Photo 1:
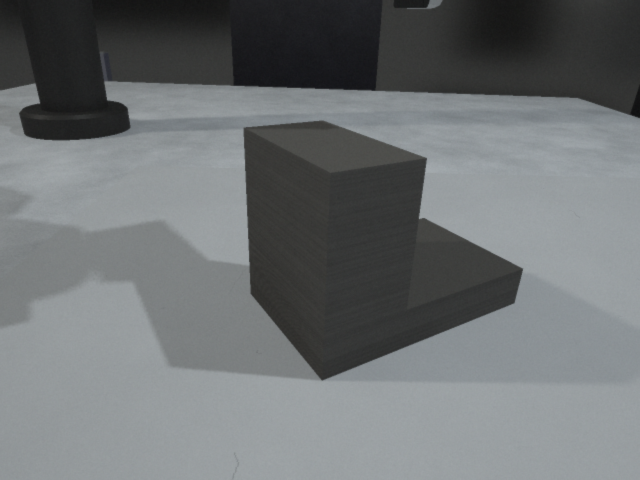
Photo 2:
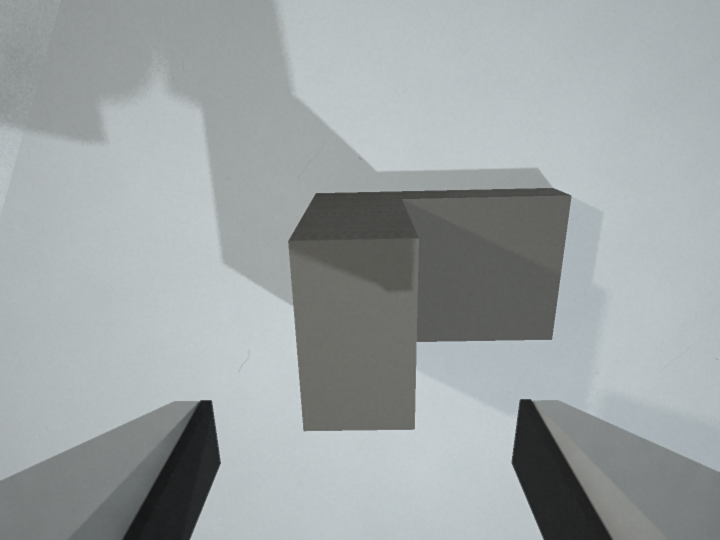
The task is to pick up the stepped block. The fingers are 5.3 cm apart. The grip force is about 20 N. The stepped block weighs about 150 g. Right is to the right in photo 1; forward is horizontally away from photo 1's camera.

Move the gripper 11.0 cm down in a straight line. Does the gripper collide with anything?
Yes.
